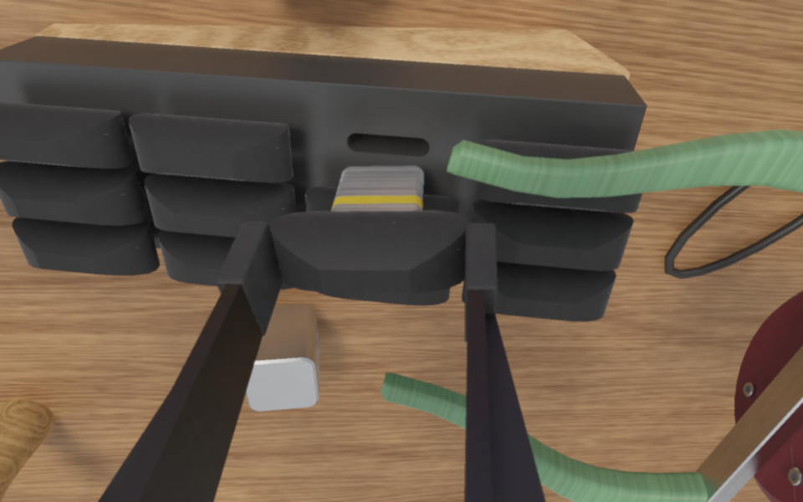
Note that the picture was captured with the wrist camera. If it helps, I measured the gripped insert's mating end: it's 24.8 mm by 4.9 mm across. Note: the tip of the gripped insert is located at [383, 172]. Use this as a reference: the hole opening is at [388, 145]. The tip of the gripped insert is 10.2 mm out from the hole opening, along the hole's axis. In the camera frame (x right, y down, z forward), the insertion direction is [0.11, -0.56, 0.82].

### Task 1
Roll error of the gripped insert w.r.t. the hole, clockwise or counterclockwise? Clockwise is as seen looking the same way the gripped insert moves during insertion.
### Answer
Counterclockwise

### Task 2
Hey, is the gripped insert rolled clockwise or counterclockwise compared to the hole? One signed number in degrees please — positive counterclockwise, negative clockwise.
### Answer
4

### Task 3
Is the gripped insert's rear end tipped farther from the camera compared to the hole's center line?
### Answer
Yes

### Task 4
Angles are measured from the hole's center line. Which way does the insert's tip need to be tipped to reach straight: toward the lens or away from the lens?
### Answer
Away from the lens, by 3°.

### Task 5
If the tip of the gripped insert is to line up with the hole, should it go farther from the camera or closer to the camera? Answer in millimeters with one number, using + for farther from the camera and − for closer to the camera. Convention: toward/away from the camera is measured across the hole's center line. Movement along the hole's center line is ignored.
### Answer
-4.6

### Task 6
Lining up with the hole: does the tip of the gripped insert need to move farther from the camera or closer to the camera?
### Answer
Closer

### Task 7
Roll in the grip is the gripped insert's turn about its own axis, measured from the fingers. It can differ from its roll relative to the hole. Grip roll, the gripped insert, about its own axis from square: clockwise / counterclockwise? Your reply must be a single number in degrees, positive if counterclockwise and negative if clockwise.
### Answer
-1

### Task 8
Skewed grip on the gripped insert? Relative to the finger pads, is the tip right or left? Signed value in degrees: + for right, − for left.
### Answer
-3

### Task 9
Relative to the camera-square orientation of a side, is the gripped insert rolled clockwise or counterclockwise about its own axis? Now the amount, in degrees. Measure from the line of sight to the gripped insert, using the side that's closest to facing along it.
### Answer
Counterclockwise, 12°
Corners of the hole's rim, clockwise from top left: [347, 132], [429, 138], [428, 157], [347, 151]
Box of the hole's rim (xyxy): [347, 132, 429, 157]
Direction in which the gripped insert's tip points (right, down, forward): [0.06, -0.61, 0.79]
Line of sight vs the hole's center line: 24°
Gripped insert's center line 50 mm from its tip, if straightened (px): [352, 269]
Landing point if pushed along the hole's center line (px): [387, 158]
